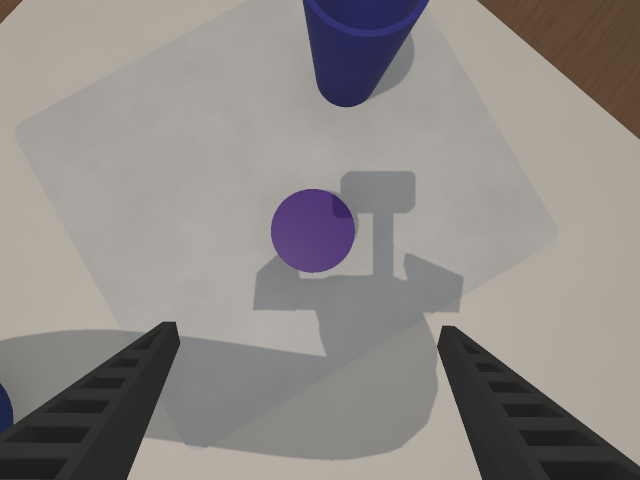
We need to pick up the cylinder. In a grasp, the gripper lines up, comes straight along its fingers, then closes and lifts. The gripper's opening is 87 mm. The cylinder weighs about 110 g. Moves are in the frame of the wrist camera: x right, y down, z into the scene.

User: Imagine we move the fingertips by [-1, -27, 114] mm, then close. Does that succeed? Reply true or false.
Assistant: true

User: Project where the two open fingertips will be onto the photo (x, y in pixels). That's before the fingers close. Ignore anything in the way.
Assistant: [248, 244] and [378, 247]
